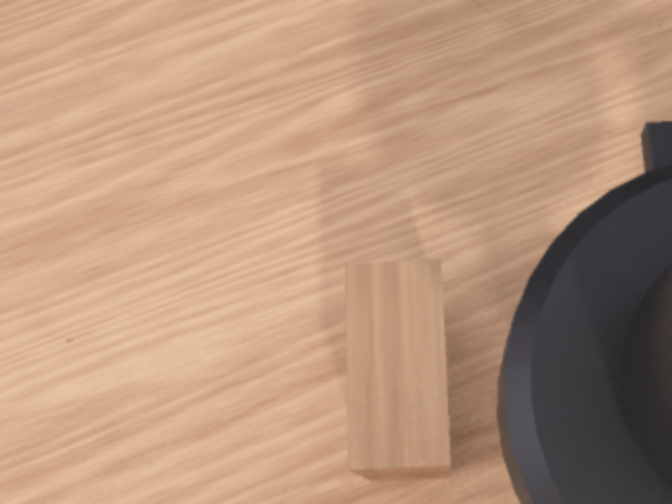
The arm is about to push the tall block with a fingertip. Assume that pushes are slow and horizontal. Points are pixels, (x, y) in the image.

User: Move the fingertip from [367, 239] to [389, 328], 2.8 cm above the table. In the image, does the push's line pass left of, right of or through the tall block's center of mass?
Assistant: Through it

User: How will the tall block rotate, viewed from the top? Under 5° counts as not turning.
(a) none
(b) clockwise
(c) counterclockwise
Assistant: a
